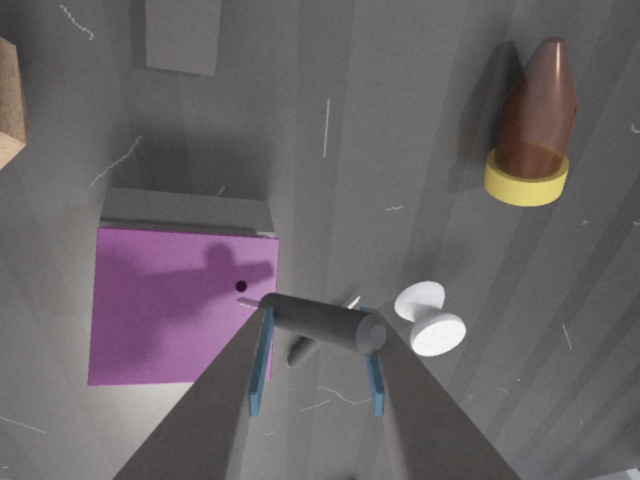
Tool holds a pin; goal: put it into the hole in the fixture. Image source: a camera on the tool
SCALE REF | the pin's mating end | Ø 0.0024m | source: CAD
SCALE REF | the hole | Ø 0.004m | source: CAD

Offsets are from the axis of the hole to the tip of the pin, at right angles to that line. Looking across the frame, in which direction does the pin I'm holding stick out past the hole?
To the left.

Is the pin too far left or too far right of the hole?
left

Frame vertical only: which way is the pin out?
Toward the bottom

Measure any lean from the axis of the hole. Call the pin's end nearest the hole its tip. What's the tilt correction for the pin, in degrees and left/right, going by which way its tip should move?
20.4° right

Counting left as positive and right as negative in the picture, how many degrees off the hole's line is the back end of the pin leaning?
-20.4°
